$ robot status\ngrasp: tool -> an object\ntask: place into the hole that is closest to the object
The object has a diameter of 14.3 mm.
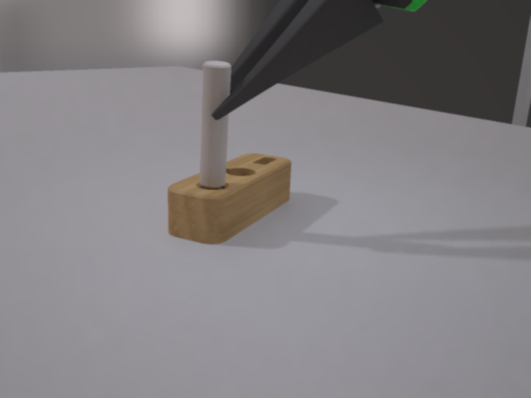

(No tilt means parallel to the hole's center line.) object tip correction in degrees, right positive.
2
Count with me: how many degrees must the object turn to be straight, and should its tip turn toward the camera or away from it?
5 degrees, toward the camera.
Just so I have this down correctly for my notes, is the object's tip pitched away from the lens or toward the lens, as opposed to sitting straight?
Away
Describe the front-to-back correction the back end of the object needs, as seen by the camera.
Leaning away from the camera
